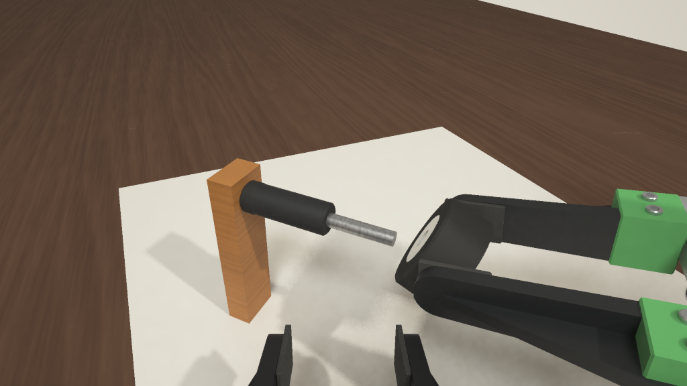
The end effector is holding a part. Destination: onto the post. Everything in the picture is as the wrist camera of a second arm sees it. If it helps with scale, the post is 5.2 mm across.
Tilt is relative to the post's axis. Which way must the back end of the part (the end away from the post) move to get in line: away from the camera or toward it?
Toward it

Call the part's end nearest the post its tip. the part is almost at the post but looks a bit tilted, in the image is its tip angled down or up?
its tip is angled up.

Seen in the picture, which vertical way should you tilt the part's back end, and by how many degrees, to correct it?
Up, 18°

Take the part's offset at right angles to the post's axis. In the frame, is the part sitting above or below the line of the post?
Above
